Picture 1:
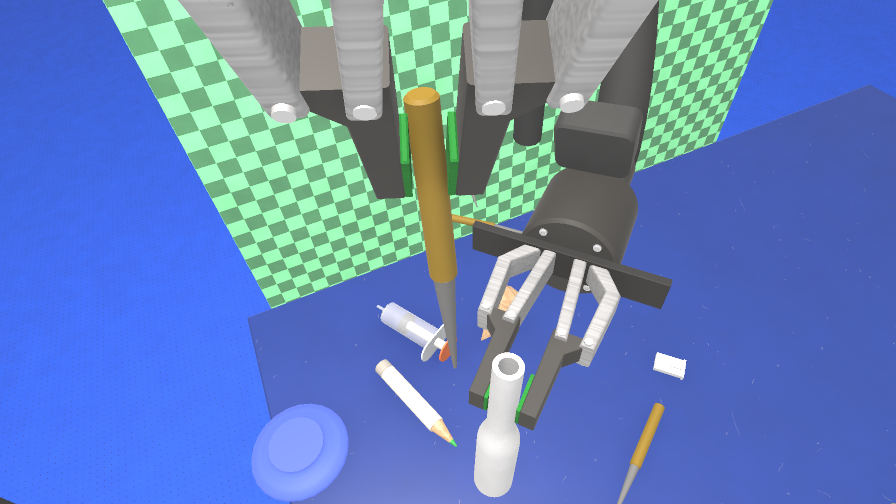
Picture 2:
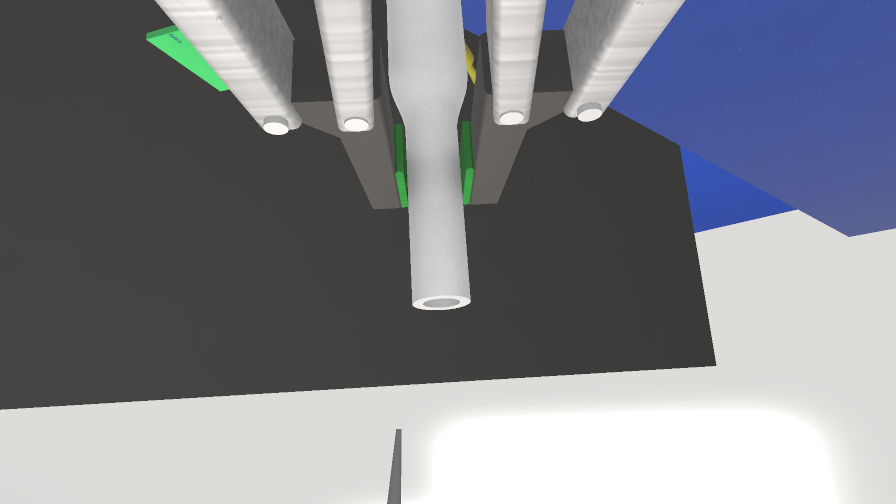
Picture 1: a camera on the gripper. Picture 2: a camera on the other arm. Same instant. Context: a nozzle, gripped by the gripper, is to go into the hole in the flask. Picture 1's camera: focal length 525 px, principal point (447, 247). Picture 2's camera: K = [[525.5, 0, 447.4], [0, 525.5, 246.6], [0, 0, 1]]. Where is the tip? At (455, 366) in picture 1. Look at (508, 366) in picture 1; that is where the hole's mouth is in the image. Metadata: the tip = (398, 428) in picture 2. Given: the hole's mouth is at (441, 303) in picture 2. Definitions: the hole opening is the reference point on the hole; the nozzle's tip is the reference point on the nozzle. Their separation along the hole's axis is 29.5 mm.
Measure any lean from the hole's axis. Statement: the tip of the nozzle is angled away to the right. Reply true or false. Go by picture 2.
true

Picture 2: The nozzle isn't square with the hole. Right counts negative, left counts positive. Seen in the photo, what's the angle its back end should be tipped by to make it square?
-5.5°

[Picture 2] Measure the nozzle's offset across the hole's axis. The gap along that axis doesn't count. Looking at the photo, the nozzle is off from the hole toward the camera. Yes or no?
No

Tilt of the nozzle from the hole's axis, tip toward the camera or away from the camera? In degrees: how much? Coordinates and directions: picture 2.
away, 0.1 degrees
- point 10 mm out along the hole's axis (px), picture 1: (510, 353)
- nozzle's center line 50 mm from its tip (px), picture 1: (443, 276)
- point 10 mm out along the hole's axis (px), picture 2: (443, 341)
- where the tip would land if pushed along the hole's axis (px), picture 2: (395, 328)
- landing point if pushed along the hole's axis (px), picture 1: (454, 405)

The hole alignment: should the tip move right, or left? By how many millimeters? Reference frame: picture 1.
right, 23 mm

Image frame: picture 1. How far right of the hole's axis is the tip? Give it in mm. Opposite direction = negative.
-23
